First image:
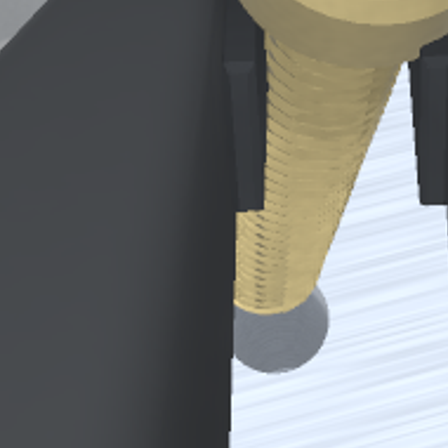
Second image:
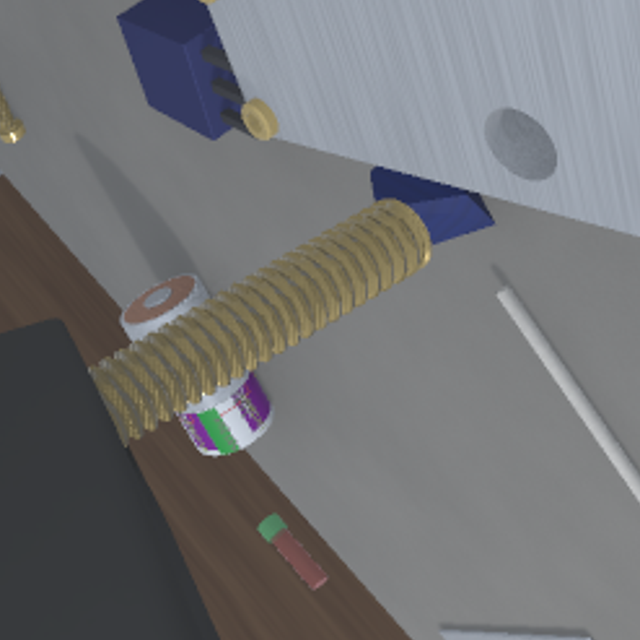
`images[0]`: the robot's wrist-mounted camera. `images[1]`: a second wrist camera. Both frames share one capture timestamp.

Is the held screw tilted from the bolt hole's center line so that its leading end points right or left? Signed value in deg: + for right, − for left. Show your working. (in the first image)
Leading end at x=265, y=262
30 mm back along its center line: x=313, y=95
If it were straight, that would be at x=238, y=99
The difference has a component of 74.8 px right
At about 18.2 px/mm, that's 74.8 / 18.2 = 4.1 mm
Its back end leans asin(4.1 / 30) = 8° that way, so its leading end points left
=> -8
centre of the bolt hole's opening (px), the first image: x=275, y=319
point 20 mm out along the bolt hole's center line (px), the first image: x=263, y=242
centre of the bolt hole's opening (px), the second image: x=519, y=144
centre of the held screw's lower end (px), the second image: x=403, y=232
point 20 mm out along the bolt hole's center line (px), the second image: x=369, y=256
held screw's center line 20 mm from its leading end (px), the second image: x=238, y=329
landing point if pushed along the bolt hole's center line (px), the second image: x=521, y=145
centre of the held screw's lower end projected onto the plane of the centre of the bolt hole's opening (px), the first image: x=275, y=321

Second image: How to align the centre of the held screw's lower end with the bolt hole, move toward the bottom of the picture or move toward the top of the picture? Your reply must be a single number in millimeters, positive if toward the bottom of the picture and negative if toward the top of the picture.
-0.1
